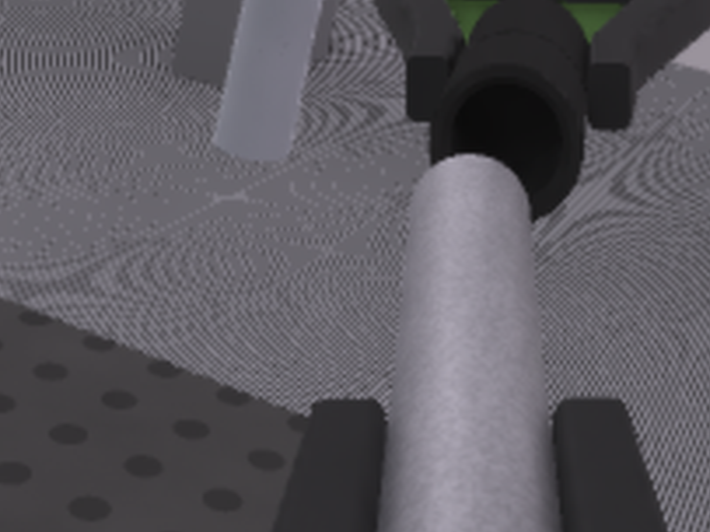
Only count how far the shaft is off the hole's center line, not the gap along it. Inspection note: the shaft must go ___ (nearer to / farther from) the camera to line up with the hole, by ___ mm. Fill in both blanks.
Nearer to, 2.4 mm
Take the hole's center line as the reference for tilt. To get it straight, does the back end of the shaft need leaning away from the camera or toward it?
Toward the camera
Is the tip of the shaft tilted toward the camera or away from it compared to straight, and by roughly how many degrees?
Toward the camera, 3°
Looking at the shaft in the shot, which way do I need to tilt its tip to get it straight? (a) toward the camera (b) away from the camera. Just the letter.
b
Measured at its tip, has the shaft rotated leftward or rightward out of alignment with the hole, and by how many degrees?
Leftward, 7°
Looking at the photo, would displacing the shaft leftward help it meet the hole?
No
